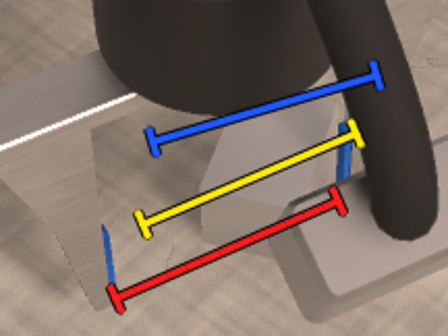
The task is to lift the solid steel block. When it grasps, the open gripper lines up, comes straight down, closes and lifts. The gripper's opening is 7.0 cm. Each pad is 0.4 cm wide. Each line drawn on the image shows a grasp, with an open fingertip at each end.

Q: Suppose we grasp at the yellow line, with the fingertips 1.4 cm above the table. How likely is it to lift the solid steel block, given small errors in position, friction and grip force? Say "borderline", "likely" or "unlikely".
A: likely
